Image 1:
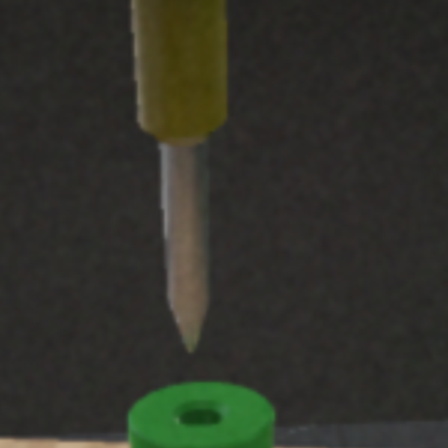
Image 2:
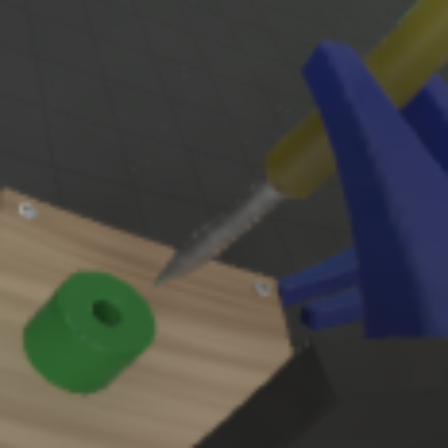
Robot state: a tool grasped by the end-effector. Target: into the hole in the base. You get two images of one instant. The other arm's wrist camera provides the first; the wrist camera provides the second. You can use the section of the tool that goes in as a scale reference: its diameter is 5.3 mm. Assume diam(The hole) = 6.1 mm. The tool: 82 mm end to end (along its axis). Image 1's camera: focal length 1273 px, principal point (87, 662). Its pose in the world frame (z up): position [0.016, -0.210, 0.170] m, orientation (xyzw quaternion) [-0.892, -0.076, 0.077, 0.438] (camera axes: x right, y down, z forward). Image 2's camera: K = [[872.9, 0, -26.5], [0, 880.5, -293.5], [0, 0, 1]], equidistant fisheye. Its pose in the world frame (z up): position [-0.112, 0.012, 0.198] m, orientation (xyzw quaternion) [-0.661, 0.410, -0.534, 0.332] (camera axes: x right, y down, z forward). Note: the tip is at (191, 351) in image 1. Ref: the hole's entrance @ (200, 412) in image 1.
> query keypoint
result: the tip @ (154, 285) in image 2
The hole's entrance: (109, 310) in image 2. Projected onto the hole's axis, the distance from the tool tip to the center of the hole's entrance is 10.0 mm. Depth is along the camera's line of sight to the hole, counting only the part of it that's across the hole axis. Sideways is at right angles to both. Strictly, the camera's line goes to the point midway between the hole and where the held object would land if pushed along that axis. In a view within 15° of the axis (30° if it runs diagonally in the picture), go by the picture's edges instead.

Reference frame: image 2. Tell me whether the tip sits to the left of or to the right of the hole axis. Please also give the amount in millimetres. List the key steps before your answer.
Tip at (154, 285), hole at (109, 310)
Gap along the axis ≈ 10.0 mm
Pushed straight in, it lands at (123, 317)
Its miss has a component of 14.7 px to the right
Scale that way ≈ 5.49 px/mm
Offset = 14.7 / 5.49 = 2.7 mm
Answer: 2.7 mm right
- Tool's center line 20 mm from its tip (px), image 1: (186, 206)
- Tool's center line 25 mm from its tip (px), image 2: (261, 197)
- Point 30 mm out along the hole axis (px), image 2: (206, 202)
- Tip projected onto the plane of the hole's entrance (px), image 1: (193, 422)
